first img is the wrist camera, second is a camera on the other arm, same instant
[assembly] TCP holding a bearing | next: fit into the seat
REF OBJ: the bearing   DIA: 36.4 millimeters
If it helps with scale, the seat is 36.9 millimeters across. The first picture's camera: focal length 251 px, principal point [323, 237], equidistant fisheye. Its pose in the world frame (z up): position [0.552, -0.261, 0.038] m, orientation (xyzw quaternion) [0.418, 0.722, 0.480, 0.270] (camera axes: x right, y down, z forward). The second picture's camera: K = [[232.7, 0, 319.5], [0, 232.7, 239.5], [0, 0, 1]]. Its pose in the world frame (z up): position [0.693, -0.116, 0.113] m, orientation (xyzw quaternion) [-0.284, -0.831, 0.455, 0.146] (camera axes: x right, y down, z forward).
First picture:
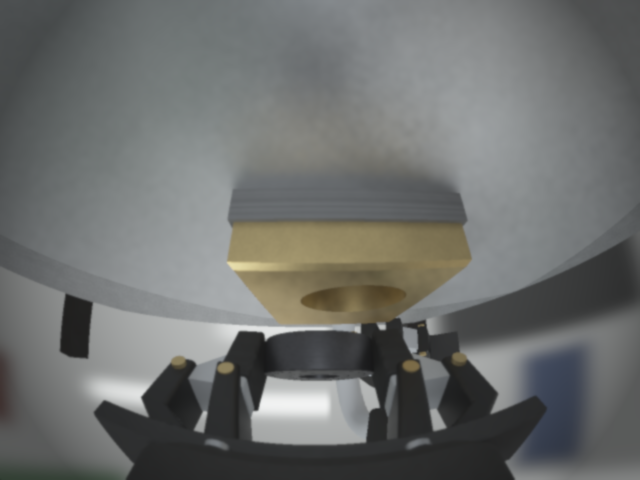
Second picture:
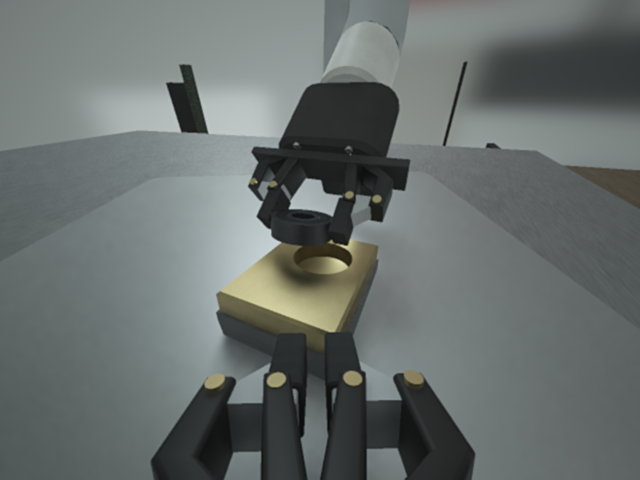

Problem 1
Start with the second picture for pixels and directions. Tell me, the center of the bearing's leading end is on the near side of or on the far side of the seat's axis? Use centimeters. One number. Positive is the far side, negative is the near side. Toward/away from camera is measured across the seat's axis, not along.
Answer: +0.11

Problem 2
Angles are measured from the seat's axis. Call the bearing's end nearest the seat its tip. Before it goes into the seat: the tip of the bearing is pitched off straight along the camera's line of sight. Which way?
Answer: Toward the lens

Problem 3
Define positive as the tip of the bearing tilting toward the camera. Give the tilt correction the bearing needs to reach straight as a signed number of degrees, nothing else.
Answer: -8

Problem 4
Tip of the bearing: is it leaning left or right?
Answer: Left.

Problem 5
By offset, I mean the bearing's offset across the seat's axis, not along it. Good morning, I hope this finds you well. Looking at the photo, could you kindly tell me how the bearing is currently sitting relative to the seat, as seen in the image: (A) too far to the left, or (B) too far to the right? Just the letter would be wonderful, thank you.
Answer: A
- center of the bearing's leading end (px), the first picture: [318, 344]
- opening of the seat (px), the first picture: [353, 301]
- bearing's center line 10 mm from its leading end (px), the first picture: [319, 372]
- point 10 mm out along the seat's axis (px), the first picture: [355, 329]
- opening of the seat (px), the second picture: [323, 256]
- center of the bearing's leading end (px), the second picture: [301, 234]
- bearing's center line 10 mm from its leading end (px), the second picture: [302, 218]
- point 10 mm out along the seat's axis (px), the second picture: [323, 242]
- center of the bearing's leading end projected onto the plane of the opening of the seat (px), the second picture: [302, 255]
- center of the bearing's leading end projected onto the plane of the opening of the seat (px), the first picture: [318, 304]
